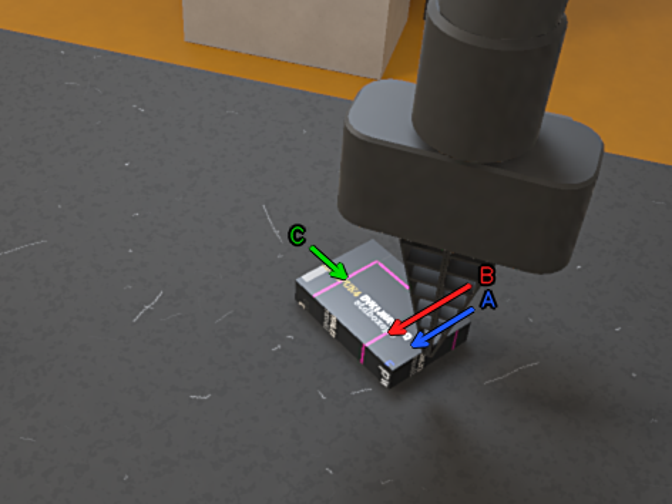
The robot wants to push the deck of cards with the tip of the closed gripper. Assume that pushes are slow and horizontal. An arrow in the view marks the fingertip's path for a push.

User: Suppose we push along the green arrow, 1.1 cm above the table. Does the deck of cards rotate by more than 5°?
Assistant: No.
